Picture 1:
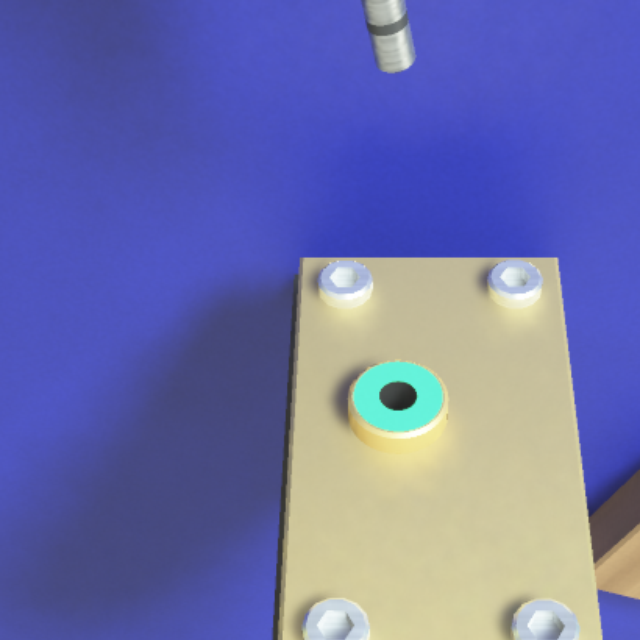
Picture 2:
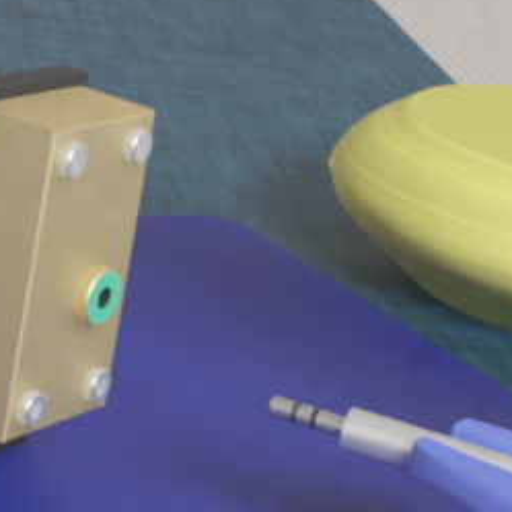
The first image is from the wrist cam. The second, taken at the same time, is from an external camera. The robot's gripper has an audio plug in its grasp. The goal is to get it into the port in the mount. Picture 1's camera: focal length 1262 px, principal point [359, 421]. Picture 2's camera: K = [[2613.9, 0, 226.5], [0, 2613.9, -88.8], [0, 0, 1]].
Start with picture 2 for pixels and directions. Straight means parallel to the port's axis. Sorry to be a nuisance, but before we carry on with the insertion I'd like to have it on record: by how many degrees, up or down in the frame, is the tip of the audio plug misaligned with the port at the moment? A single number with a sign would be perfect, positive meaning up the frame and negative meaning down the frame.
-4°

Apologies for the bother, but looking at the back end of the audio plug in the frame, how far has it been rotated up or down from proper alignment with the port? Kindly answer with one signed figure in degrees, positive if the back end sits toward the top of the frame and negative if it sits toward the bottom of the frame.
+4°

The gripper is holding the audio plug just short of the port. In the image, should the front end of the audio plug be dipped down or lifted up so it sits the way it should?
up

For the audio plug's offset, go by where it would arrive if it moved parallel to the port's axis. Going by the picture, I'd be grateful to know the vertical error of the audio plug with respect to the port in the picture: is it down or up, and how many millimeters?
Down, 6.7 mm

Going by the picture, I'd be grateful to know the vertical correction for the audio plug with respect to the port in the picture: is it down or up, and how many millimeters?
Up, 6.7 mm

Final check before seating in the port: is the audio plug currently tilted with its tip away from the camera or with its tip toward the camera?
It is tilted with its tip 10° toward the camera.

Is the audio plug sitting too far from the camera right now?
Yes

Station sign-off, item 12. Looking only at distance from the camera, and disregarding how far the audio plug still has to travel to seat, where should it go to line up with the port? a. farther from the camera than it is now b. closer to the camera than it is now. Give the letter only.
b

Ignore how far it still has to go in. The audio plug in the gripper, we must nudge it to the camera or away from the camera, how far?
To the camera, 3.1 mm.
